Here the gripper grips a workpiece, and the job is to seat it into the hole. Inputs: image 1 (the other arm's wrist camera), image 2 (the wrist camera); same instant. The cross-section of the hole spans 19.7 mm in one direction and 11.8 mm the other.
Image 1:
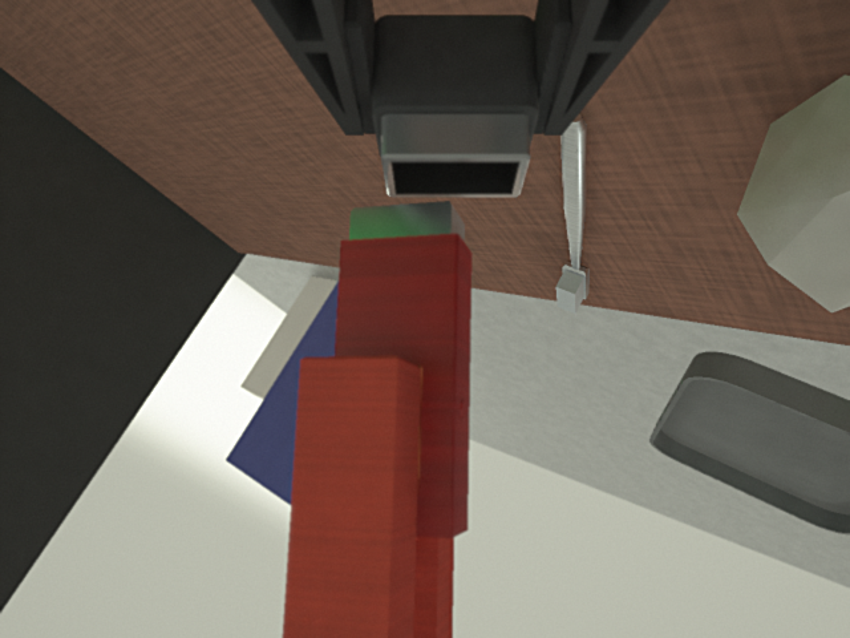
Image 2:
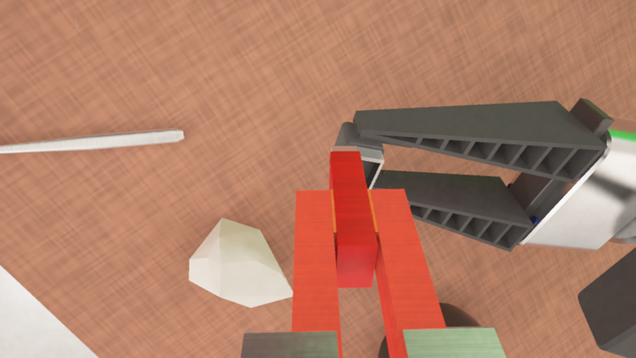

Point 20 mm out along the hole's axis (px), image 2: (367, 211)
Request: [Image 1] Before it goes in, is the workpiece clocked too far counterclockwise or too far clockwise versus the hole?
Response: counterclockwise
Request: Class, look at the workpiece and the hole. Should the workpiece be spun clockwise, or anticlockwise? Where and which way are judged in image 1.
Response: clockwise
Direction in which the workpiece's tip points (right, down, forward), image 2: [-0.02, -0.63, 0.77]
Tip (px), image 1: (408, 214)
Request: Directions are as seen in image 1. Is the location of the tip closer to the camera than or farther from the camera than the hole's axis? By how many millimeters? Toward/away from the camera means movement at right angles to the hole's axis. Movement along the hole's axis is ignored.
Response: Farther, 10.6 mm
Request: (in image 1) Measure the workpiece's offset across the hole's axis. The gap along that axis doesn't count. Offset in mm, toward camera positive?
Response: -10.6 mm
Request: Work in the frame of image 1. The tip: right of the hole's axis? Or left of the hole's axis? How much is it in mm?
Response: Left, 7.6 mm
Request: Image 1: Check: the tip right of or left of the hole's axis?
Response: Left
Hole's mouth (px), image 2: (360, 178)
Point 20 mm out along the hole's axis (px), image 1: (455, 299)
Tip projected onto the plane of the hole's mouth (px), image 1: (409, 206)
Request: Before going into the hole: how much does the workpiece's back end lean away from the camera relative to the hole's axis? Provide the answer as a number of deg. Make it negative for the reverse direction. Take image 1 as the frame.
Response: 3
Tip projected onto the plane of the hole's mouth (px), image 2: (342, 160)
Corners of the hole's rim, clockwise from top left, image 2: (354, 158), (380, 163), (365, 196), (340, 192)
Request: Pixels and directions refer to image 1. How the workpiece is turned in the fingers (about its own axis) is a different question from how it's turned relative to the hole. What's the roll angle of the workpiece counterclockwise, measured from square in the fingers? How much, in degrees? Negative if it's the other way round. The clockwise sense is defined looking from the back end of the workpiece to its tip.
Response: 0
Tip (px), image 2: (342, 163)
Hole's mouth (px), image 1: (454, 179)
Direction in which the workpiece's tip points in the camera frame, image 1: [0.02, -0.98, 0.19]
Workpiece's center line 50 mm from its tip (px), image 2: (354, 259)
